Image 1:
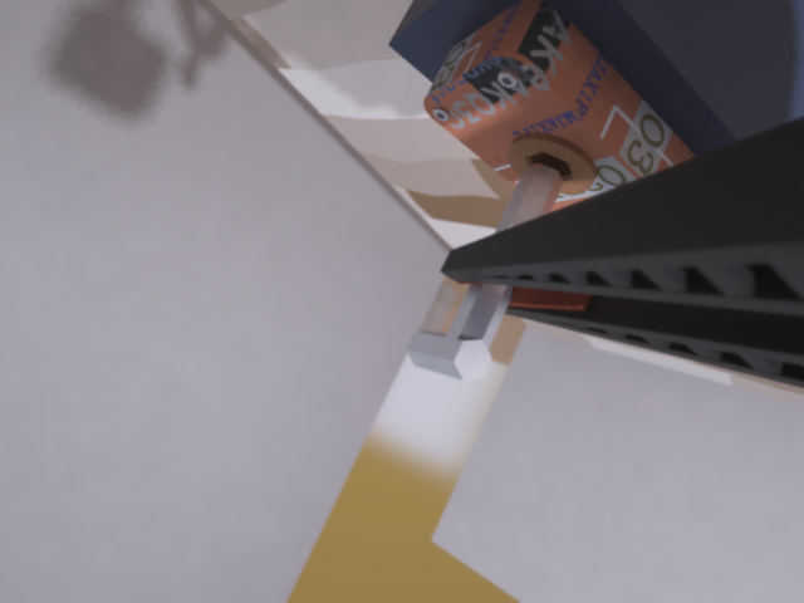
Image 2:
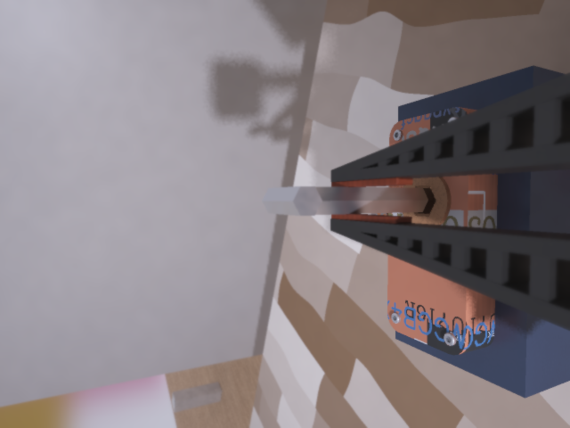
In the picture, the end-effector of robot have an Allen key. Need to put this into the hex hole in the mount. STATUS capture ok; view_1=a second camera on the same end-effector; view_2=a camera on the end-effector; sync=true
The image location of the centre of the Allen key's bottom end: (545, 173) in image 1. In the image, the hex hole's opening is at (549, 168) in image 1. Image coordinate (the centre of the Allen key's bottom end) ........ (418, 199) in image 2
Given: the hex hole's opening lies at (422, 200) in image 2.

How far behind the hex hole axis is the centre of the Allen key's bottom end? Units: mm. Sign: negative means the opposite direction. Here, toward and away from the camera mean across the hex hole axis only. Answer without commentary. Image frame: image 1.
0
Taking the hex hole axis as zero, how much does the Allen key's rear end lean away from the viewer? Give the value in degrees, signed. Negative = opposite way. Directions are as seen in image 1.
0
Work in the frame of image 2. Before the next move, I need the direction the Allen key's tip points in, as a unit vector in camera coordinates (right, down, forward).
[0.89, -0.02, 0.45]
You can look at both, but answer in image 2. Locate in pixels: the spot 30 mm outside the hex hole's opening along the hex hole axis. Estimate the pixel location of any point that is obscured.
(354, 201)
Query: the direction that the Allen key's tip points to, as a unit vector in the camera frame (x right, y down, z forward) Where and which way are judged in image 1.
[0.44, -0.88, 0.18]
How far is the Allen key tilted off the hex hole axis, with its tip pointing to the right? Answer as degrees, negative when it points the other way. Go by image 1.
0
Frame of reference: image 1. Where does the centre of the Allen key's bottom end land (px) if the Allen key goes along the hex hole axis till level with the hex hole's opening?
(548, 167)
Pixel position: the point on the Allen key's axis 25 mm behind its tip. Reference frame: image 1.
(503, 264)
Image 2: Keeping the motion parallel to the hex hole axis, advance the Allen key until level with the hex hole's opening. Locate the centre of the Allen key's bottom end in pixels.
(422, 199)
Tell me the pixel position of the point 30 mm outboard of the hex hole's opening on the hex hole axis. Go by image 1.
(498, 277)
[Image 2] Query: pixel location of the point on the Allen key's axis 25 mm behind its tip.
(362, 200)
